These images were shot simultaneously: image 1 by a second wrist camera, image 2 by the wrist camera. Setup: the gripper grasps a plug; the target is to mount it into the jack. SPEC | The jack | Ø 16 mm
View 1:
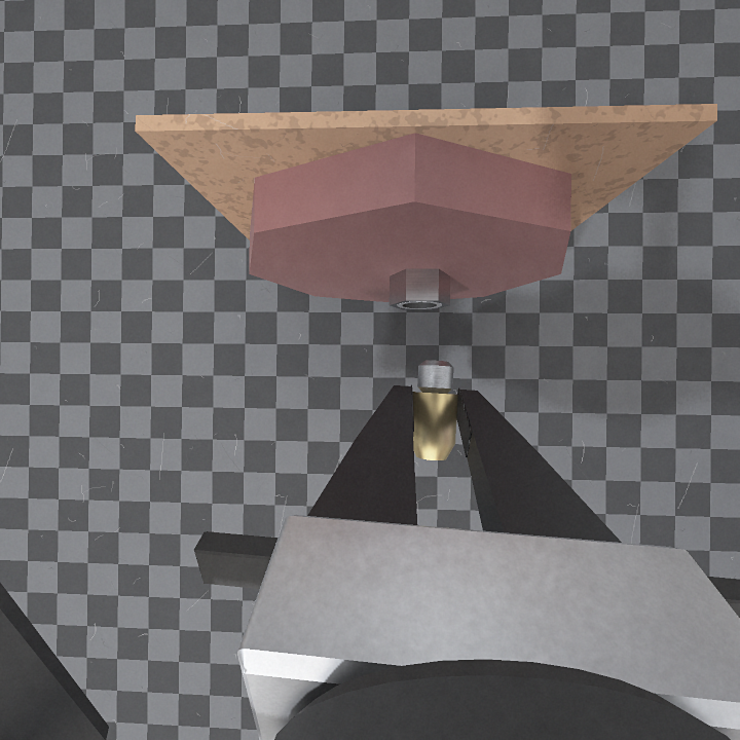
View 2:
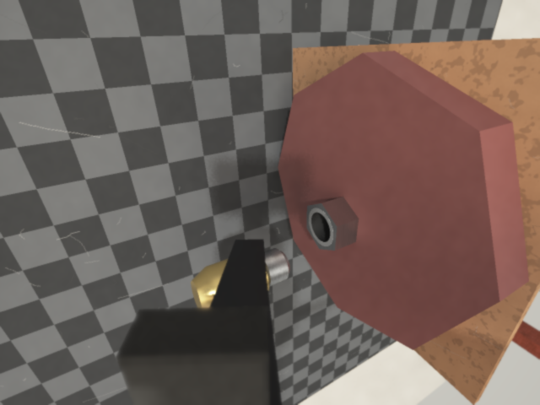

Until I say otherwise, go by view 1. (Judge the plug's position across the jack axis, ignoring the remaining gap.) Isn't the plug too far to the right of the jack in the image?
Yes
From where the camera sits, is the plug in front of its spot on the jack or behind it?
in front
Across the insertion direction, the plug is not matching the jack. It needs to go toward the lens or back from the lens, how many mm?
Back from the lens, 5.4 mm.
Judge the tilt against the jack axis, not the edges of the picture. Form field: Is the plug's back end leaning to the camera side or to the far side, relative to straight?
The back end leans 3° to the camera side.
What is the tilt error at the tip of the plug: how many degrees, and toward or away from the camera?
3° away from the camera
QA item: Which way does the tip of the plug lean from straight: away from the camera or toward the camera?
The tip leans 3° away from the camera.
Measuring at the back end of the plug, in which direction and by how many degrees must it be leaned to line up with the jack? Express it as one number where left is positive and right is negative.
-2°
